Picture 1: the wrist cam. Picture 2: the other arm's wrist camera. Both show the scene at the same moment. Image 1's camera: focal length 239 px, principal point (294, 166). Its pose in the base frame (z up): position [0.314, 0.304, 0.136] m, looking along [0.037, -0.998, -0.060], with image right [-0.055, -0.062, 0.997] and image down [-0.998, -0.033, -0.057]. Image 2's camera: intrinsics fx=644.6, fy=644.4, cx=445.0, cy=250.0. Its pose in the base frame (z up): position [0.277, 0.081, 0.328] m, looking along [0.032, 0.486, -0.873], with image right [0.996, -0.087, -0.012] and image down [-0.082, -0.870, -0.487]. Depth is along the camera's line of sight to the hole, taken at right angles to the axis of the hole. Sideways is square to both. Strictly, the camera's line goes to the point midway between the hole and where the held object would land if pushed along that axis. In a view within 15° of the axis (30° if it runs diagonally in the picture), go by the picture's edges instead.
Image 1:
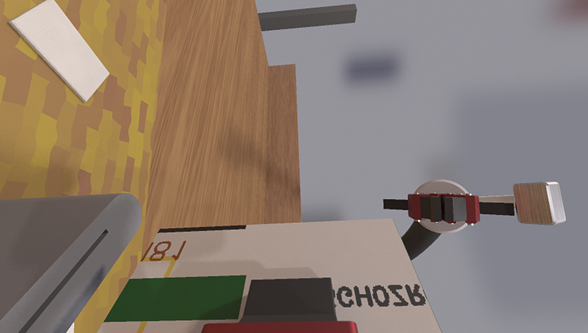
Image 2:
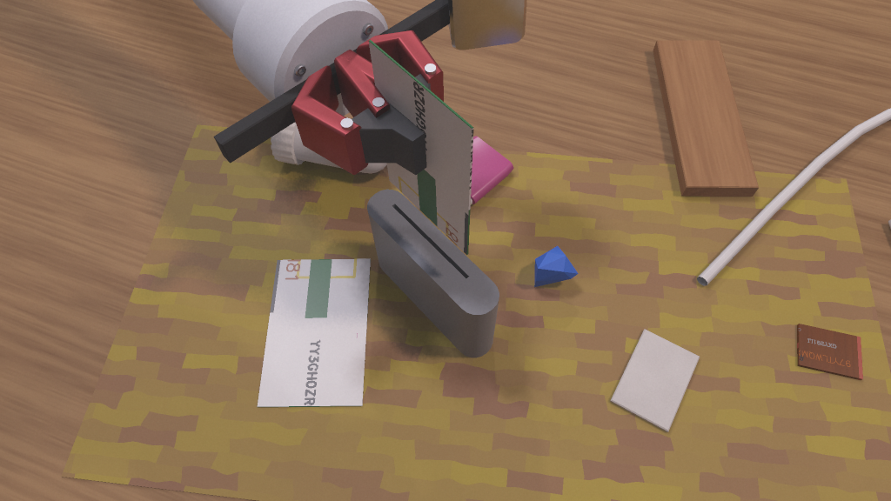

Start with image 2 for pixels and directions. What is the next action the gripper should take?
It's lined up and straight, so guide it straight in.
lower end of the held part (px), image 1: (114, 304)
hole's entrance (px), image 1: (44, 305)
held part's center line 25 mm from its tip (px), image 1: (200, 302)
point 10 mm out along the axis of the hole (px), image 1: (77, 304)
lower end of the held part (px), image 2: (427, 216)
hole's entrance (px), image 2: (429, 240)
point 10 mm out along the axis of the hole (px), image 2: (428, 229)
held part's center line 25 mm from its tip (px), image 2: (425, 184)
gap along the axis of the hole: 21 mm
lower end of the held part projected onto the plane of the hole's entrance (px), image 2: (429, 239)
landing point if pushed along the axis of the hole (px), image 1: (44, 305)
